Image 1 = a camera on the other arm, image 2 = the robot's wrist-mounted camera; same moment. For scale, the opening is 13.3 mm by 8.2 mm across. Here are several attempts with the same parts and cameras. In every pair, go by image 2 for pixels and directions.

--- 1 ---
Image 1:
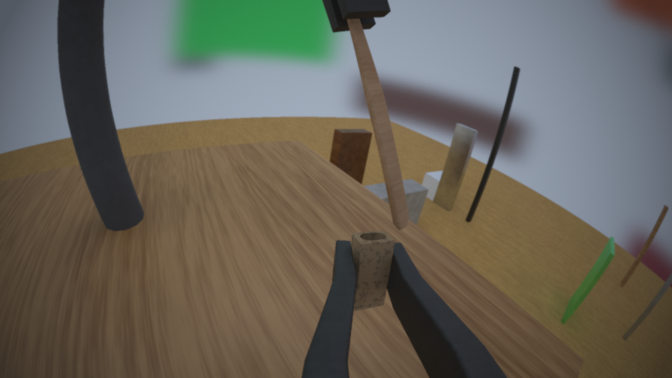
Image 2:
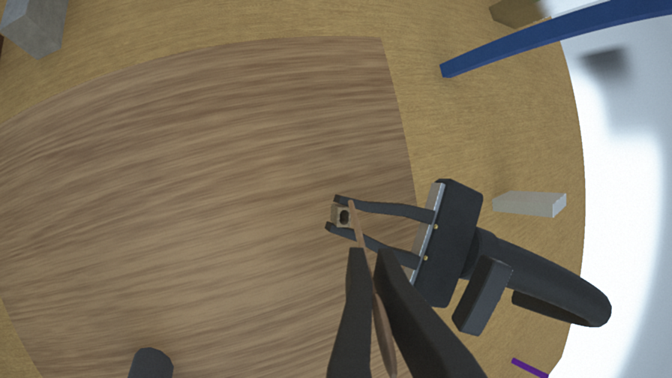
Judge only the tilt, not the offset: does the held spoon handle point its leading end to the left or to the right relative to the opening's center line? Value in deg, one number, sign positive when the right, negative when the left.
+7
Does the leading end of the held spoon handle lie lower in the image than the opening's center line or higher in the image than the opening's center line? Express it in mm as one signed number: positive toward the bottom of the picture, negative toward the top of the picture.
-12.8
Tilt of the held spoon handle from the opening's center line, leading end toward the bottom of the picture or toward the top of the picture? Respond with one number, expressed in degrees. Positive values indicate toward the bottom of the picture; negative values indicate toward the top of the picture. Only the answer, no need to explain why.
-16
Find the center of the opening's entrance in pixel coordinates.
[344, 217]
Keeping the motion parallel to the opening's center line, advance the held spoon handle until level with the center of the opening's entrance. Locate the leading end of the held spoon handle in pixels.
[349, 202]

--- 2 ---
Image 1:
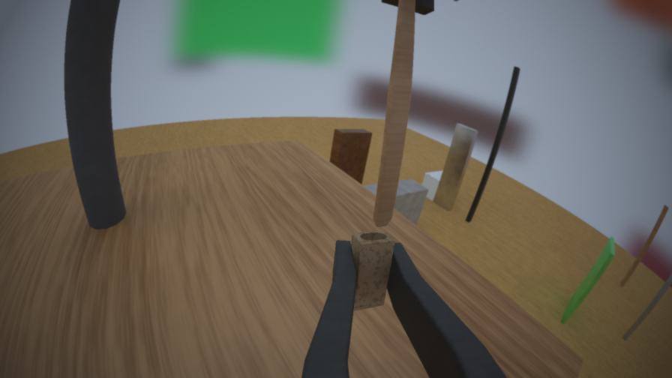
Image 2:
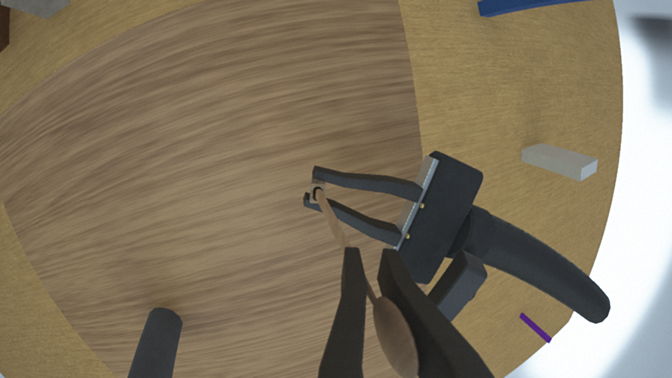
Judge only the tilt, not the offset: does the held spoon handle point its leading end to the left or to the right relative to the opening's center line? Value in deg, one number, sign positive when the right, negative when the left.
-14
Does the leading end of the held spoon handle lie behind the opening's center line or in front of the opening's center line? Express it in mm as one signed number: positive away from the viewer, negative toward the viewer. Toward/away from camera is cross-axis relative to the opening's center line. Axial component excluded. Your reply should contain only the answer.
-3.5
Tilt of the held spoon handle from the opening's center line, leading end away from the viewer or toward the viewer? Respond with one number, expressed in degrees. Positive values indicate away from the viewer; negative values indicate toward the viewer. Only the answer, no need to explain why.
-6
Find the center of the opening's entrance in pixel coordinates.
[317, 193]
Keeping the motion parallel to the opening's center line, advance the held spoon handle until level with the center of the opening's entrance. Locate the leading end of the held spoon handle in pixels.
[317, 190]

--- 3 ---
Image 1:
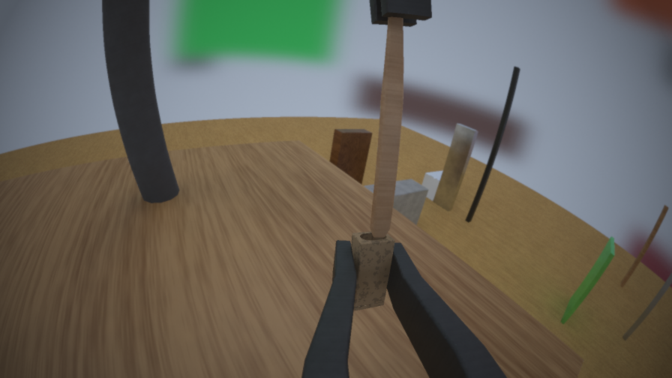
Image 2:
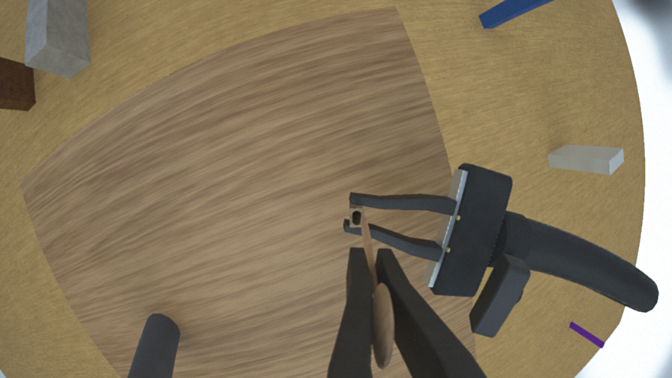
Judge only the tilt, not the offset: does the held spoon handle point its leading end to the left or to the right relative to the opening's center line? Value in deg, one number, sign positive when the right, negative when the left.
0
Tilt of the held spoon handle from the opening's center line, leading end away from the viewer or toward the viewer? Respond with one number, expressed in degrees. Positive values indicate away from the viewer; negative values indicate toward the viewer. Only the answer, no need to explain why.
0
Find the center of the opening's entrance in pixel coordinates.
[356, 218]
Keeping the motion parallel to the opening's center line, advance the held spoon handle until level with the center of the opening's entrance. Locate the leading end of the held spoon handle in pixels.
[362, 217]

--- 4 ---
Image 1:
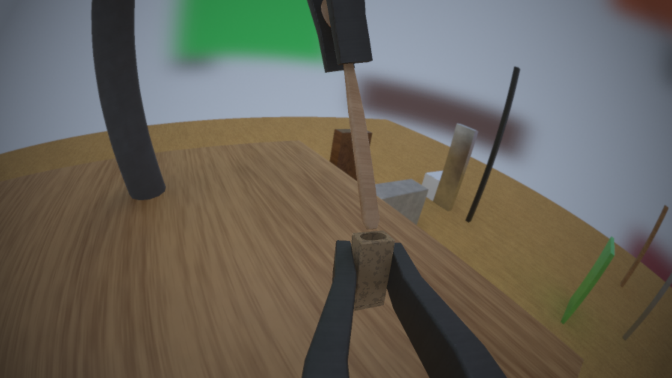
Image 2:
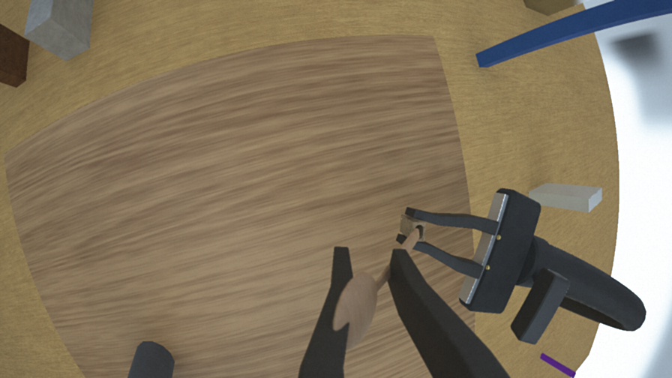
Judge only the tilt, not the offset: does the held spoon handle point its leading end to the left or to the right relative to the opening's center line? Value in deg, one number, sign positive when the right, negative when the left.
+28
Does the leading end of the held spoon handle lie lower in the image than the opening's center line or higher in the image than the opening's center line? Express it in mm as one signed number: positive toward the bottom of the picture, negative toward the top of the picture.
-0.1
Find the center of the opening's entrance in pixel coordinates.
[419, 232]
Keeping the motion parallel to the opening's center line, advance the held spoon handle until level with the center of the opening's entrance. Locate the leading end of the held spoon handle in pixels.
[416, 232]
